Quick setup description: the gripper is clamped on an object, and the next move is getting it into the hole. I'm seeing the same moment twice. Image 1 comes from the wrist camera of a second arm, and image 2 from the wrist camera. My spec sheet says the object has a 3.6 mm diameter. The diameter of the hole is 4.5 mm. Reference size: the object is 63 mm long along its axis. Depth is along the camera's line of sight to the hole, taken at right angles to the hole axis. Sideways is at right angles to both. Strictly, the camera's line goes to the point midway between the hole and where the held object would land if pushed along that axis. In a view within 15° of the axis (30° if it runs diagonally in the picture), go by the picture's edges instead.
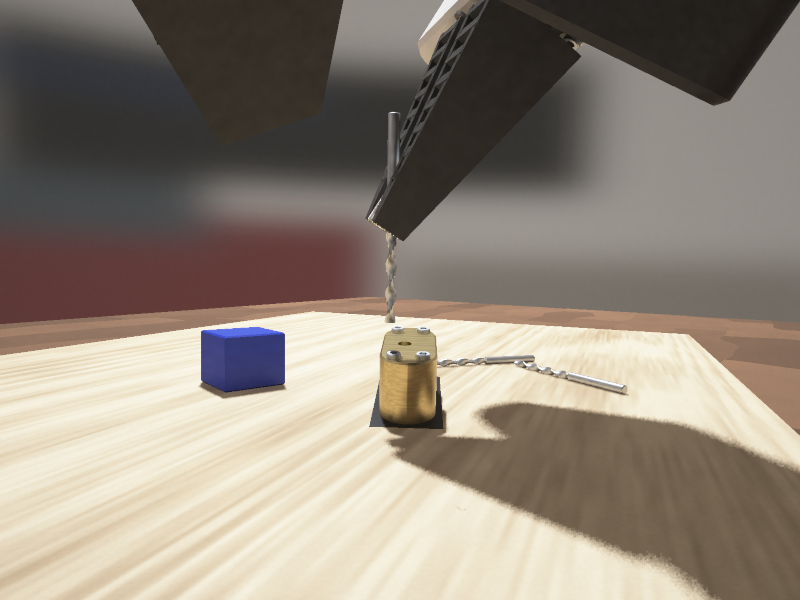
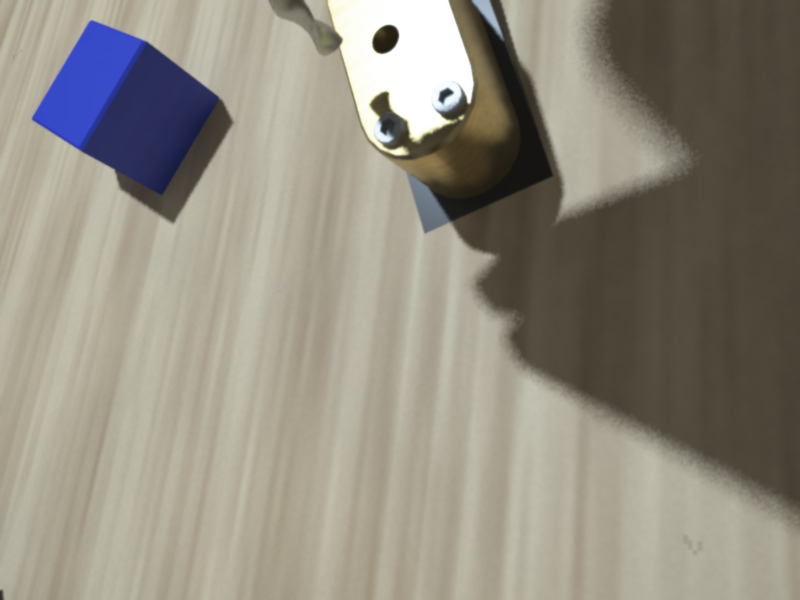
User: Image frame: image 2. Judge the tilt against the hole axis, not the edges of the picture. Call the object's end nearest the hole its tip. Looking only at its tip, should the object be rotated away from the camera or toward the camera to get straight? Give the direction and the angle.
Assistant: Away from the camera, 2°
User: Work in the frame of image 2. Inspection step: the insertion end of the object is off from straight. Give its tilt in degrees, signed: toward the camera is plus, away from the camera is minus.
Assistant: 2°
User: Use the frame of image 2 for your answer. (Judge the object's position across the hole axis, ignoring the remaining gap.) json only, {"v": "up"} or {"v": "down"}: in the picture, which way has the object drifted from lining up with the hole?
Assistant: {"v": "down"}
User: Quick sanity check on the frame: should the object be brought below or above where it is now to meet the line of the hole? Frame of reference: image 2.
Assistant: Above
